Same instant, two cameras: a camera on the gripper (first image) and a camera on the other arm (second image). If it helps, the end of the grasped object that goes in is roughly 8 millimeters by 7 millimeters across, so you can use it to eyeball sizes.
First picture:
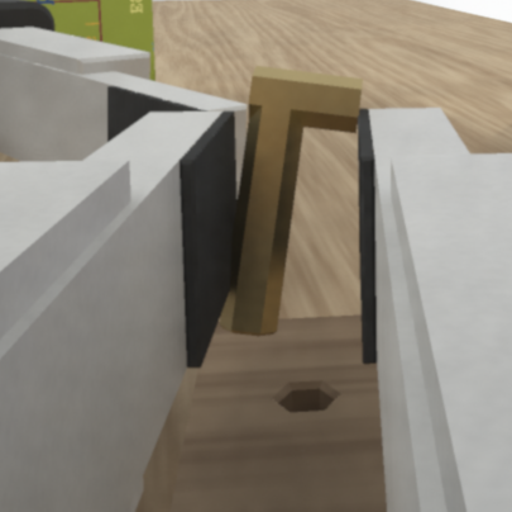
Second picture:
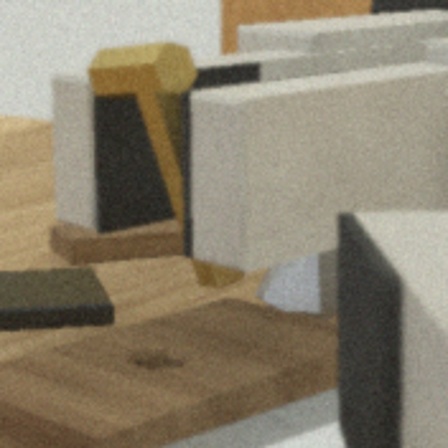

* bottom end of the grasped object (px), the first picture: (247, 331)
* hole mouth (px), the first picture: (306, 395)
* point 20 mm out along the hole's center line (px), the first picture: (303, 266)
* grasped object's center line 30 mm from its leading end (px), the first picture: (276, 118)
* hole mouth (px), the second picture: (159, 358)
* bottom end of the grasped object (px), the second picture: (225, 278)
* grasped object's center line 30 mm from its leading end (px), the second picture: (164, 91)
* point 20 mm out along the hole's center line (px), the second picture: (160, 230)
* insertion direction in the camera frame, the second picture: [-0.02, 0.99, 0.16]
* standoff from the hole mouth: 13 mm
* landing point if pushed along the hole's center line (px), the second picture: (223, 362)
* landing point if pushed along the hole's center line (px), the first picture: (250, 419)
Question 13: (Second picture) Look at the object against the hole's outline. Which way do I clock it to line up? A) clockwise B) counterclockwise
B
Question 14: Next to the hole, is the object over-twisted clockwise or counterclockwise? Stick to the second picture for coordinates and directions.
clockwise
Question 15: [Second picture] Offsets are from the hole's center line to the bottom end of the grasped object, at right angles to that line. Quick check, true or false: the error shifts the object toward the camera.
True
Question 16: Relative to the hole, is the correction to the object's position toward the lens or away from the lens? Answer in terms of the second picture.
Away from the lens
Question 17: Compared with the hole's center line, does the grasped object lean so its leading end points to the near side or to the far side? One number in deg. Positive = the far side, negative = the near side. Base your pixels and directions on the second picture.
6
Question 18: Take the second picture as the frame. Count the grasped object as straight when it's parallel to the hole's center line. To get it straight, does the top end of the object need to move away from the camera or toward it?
Away
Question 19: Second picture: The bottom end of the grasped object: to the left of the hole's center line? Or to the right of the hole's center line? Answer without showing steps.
right
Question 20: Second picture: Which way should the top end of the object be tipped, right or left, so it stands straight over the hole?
It should be tipped right.
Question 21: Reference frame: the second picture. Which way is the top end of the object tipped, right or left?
It's tipped left.
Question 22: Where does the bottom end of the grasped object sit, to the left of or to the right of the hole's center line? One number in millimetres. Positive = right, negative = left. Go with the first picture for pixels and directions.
-8
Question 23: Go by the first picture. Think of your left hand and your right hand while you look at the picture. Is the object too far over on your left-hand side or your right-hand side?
It's too far over on the left-hand side.
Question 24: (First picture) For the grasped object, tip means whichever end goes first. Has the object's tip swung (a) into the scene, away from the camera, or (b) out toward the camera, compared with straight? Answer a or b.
b
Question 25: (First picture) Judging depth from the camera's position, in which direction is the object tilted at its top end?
Away from the camera's position
